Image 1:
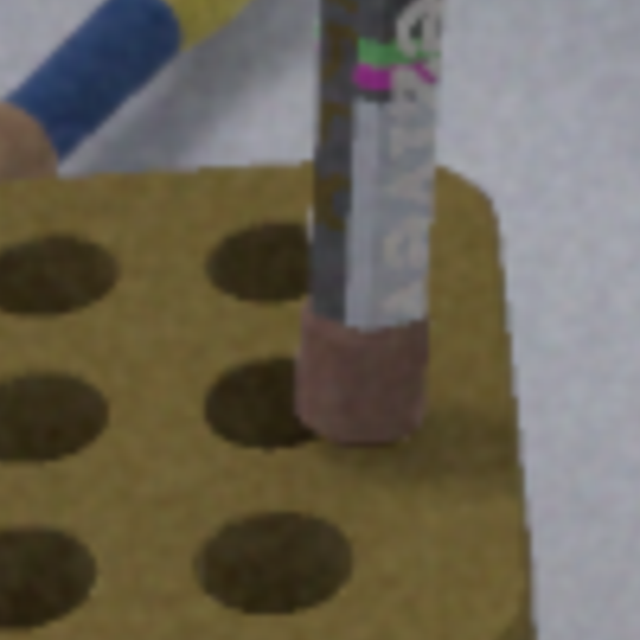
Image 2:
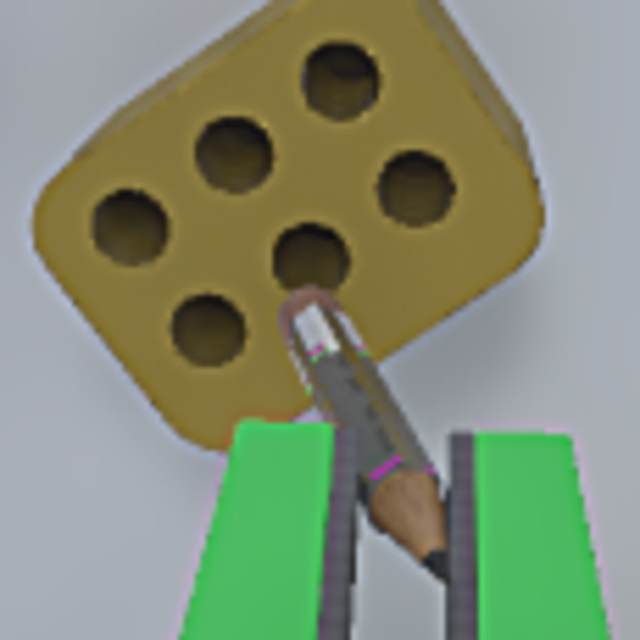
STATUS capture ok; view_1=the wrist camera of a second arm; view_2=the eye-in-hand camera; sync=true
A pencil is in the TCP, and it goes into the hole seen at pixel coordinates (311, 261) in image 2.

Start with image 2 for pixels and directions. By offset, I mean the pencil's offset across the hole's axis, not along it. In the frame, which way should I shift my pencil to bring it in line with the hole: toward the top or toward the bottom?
top

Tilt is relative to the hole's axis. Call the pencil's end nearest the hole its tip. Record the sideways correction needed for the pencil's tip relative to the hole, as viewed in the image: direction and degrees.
Right, 11°

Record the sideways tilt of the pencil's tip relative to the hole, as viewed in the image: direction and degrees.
Left, 11°

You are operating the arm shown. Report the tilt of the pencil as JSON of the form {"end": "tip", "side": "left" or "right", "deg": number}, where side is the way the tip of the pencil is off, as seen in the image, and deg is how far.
{"end": "tip", "side": "left", "deg": 11}
